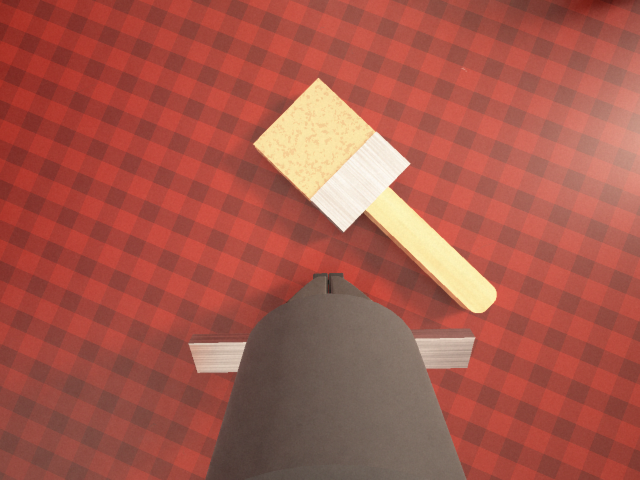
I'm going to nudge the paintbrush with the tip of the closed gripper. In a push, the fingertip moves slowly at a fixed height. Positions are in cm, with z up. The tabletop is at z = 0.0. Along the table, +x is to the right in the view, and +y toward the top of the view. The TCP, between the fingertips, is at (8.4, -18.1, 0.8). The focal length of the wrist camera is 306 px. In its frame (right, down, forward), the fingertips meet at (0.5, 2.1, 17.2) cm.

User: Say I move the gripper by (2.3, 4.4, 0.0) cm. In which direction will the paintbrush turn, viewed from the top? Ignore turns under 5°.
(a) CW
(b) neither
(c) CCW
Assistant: b

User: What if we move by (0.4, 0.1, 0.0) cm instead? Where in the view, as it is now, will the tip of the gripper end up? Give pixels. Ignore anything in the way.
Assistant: (334, 276)

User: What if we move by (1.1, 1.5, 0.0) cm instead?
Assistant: (347, 251)

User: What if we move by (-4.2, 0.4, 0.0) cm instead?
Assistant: (254, 270)

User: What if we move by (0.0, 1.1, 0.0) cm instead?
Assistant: (328, 258)
